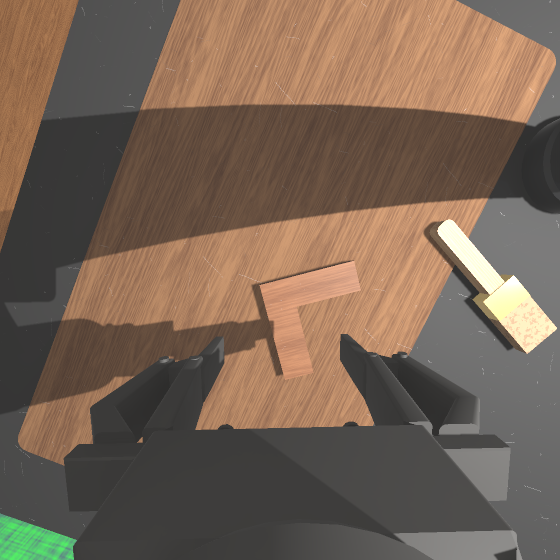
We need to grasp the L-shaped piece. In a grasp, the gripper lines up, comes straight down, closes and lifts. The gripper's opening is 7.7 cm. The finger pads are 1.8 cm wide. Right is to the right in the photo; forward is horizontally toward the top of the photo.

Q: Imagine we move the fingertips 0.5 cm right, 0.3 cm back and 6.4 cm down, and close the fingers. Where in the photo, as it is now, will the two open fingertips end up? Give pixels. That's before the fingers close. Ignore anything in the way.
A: (244, 326) and (328, 325)

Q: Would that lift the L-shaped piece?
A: No.

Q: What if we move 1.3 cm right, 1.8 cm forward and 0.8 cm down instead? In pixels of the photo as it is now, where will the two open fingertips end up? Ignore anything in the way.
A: (244, 319) and (356, 317)

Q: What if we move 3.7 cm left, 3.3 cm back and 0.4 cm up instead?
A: (166, 401) and (284, 399)

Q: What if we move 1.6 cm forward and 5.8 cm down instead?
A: (237, 307) and (324, 306)

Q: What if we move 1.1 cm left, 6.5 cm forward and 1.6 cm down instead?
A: (211, 252) and (320, 250)

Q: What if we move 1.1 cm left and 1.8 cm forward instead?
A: (207, 323) and (324, 321)

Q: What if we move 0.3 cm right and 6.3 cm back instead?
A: (231, 438) and (342, 436)

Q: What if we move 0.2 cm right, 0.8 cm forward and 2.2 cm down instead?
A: (232, 328) and (335, 326)
